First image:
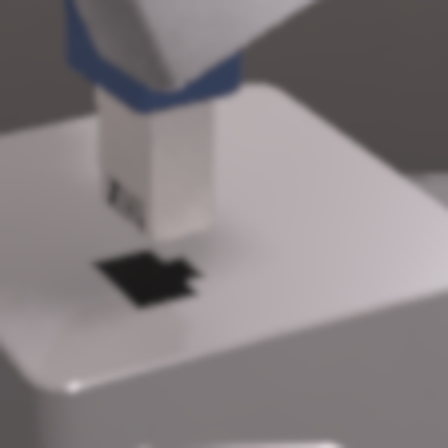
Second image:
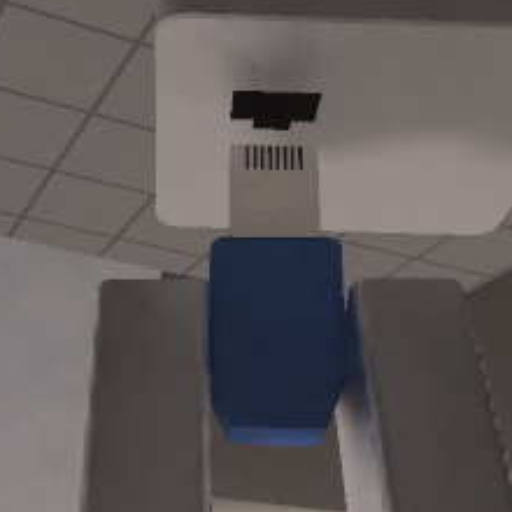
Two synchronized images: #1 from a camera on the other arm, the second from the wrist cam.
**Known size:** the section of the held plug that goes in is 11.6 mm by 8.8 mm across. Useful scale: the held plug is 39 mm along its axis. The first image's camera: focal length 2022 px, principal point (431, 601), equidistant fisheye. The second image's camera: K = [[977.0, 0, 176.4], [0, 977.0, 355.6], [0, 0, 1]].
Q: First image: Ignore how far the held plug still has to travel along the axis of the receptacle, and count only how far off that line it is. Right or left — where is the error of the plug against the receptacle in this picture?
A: Right
